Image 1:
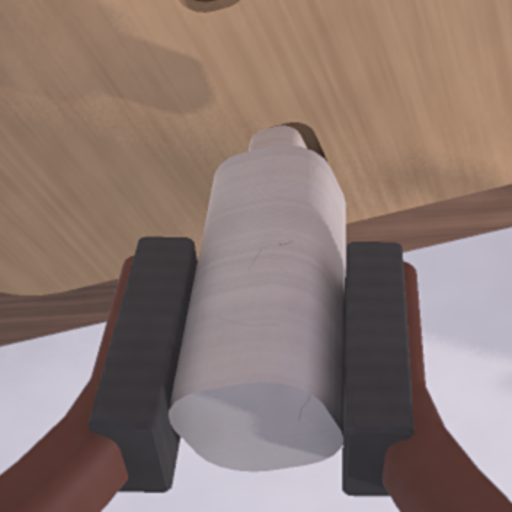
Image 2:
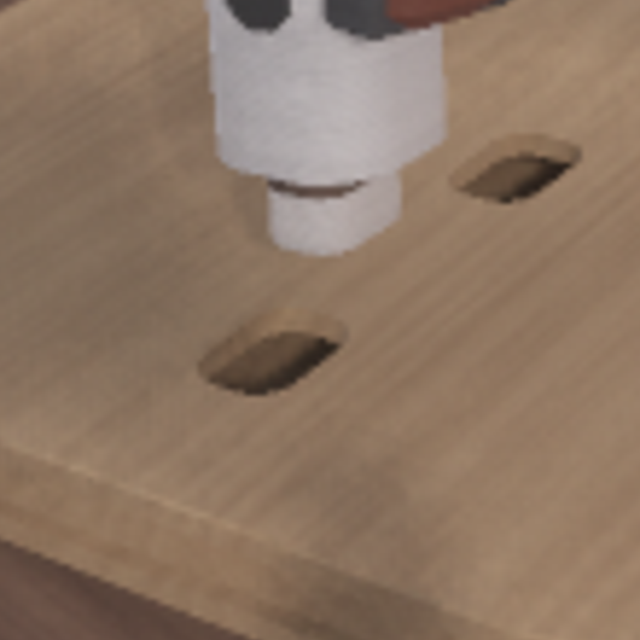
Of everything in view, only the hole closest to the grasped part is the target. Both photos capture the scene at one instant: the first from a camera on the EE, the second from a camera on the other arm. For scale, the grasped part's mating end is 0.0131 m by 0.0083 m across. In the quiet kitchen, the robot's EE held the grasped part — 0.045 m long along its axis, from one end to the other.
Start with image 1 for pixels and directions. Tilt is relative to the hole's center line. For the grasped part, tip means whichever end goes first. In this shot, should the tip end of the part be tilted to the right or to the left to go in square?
It should be tilted to the left.
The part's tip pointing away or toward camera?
away
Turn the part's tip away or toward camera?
toward
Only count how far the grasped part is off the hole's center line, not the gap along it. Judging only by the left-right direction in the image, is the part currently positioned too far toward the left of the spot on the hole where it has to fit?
Yes
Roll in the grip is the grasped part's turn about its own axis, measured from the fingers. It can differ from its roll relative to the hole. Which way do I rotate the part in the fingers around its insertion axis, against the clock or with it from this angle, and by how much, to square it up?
With the clock, 20°
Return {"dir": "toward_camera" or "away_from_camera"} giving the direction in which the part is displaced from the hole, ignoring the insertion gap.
{"dir": "toward_camera"}
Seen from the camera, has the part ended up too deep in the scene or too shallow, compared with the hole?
Too shallow
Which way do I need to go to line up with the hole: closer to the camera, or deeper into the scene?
Deeper into the scene.
